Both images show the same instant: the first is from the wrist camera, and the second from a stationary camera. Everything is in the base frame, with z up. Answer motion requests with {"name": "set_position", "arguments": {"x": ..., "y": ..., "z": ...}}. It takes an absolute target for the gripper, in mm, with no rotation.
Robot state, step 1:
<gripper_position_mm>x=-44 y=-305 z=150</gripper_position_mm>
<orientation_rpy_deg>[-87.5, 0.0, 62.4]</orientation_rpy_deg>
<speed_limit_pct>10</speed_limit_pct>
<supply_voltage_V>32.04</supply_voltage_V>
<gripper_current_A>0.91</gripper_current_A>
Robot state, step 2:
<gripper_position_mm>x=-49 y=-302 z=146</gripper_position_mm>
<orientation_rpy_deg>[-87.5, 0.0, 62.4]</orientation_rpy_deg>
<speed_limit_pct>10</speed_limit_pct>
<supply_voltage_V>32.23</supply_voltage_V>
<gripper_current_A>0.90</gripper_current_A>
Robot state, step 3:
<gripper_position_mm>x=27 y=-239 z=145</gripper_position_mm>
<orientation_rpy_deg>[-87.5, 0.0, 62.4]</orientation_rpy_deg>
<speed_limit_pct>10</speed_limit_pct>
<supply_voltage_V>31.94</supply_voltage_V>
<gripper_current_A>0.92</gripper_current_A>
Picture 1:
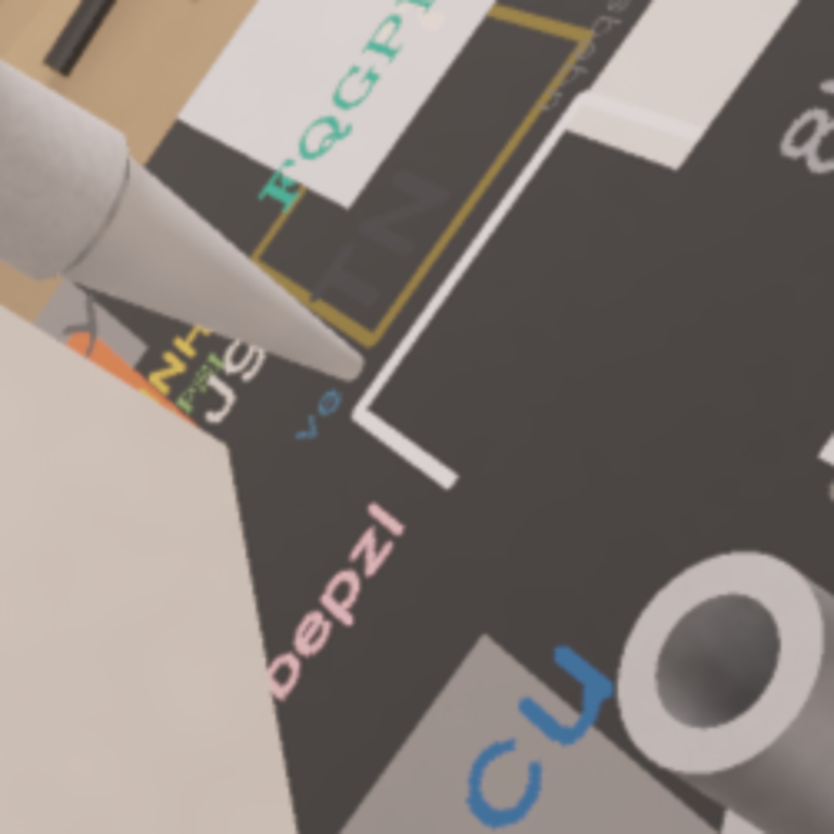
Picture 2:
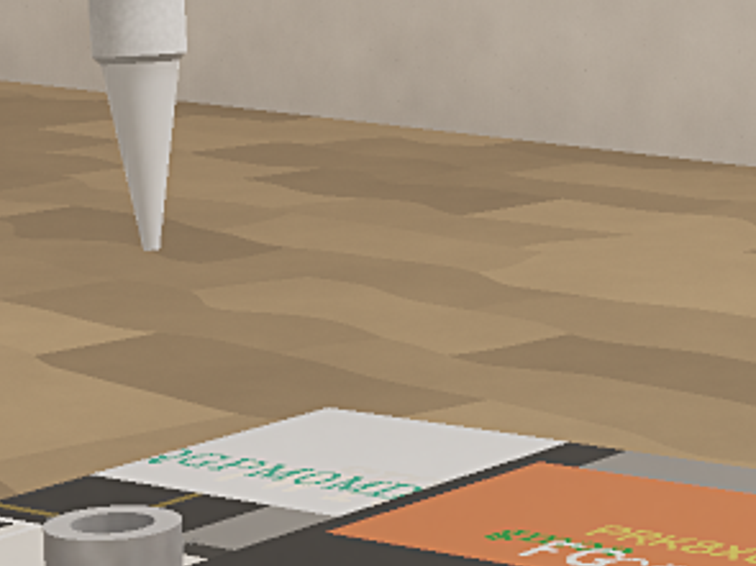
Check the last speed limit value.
10%
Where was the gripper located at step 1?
x=-44 y=-305 z=150
